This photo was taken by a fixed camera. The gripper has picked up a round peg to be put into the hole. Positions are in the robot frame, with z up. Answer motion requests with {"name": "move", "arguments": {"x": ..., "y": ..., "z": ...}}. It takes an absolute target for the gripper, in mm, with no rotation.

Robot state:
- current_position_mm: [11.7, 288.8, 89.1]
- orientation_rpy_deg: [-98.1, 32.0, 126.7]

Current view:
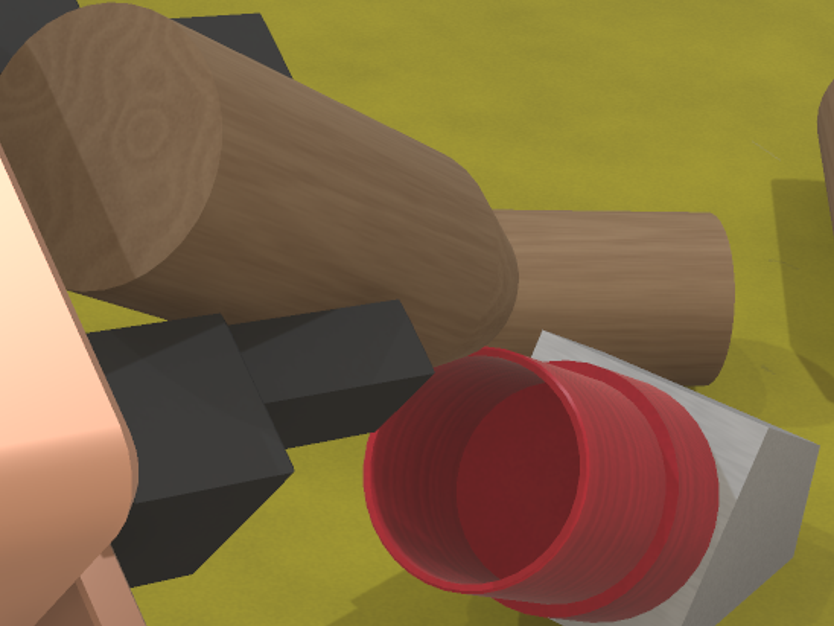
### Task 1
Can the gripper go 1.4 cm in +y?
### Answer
{"name": "move", "arguments": {"x": 11.7, "y": 302.8, "z": 89.1}}
